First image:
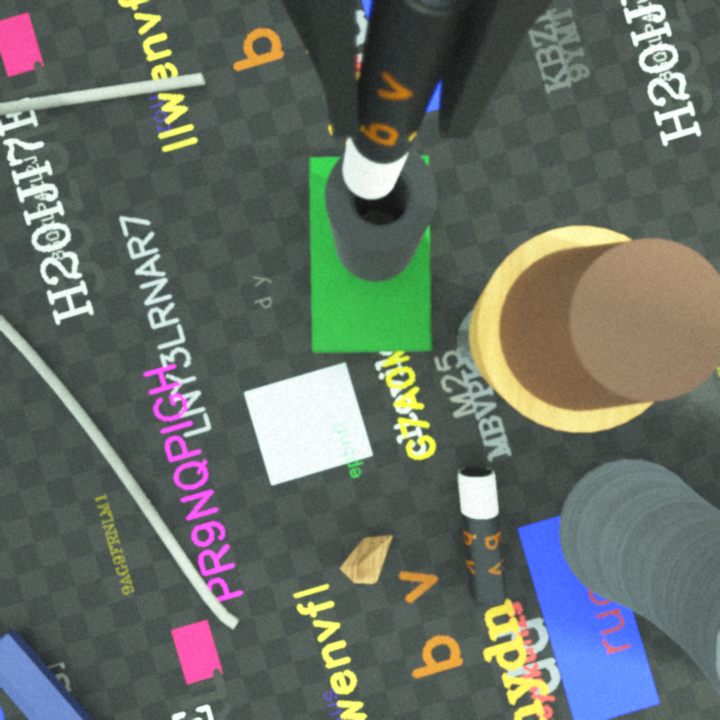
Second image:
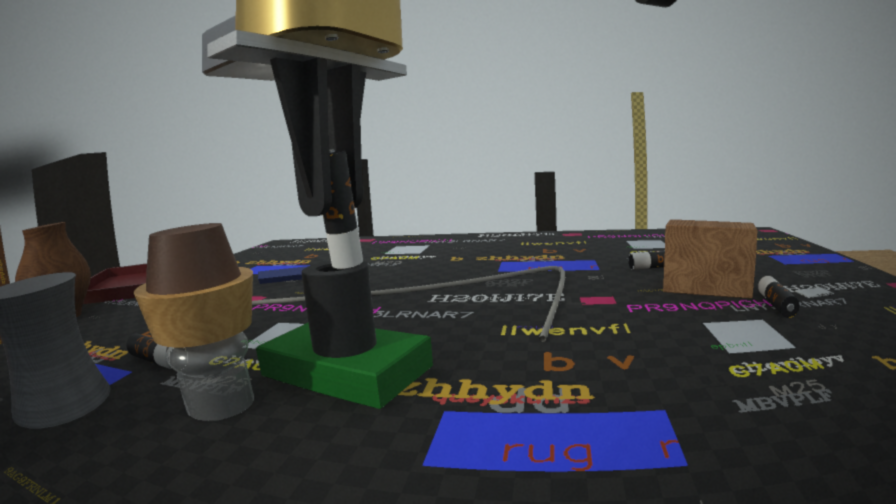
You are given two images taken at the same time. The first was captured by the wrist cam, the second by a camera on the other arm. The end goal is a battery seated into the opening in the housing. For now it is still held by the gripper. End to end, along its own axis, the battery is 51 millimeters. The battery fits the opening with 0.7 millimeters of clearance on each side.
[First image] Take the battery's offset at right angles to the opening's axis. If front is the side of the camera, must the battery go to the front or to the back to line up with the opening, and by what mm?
To the front, 5.1 mm.

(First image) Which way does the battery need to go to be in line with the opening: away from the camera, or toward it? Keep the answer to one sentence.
It needs to go toward the camera.

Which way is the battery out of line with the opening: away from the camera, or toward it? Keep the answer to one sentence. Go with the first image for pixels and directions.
It is out of line away from the camera.

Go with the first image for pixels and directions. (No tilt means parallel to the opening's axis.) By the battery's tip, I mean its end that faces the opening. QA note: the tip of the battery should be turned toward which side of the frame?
Right

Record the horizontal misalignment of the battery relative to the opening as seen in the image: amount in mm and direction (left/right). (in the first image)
3.6 mm left

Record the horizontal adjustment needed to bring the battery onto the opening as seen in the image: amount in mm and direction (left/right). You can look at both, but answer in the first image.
3.6 mm right

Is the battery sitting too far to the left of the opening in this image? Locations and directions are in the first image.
Yes

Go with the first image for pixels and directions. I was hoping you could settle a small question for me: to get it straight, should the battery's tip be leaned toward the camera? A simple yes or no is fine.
No

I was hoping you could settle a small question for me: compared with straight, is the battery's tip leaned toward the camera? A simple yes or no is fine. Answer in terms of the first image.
Yes
